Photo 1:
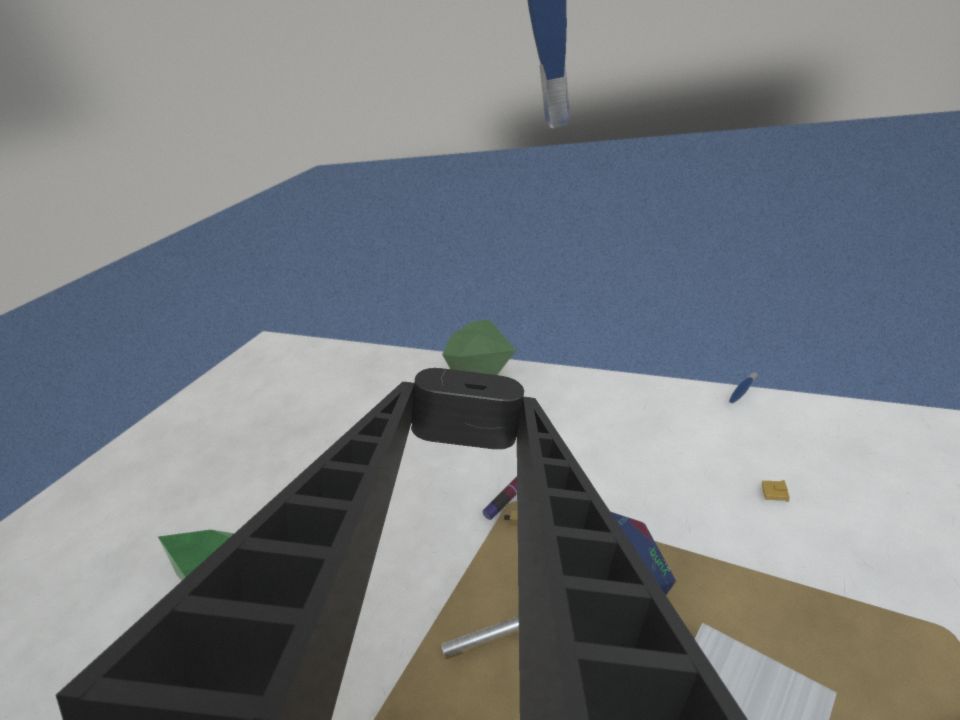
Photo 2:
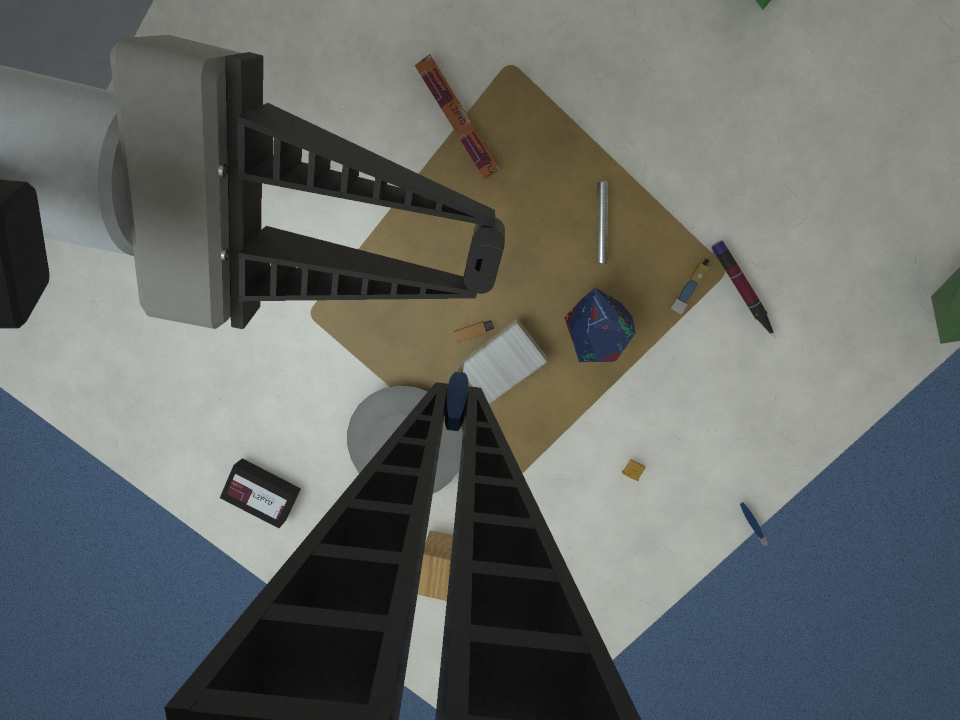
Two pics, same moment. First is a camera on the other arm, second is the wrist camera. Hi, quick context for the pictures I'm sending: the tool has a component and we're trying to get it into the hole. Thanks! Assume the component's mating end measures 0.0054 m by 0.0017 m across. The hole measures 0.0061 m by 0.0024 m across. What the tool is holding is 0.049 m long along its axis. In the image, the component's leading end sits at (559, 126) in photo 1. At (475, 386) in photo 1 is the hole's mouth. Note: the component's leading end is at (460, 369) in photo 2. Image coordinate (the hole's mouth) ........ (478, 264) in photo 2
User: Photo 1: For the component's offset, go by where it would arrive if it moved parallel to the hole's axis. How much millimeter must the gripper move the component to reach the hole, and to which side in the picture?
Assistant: 10 mm to the left

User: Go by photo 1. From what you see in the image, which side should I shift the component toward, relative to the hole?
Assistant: The left

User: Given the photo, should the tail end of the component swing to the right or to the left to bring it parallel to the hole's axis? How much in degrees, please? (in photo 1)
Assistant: Right, 16.5°

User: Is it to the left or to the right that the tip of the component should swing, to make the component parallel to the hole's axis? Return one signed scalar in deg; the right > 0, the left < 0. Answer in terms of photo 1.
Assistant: -16.5

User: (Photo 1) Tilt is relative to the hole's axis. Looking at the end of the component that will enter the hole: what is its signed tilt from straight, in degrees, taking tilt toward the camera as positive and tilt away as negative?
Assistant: -2.1°

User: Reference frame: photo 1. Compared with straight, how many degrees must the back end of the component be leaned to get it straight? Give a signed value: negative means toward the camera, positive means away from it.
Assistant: +2.1°

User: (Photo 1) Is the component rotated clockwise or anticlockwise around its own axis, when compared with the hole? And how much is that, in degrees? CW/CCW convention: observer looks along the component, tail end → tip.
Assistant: Anticlockwise, 6.0°

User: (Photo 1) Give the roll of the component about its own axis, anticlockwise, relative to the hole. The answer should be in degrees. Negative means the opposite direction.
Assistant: +6.0
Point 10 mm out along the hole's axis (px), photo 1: (479, 353)
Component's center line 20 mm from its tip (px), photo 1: (548, 18)
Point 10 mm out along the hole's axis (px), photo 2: (477, 274)
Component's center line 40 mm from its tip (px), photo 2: (454, 412)
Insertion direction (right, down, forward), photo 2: [0.05, -0.53, 0.85]
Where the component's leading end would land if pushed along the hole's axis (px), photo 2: (473, 286)
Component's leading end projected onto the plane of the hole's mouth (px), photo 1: (514, 391)
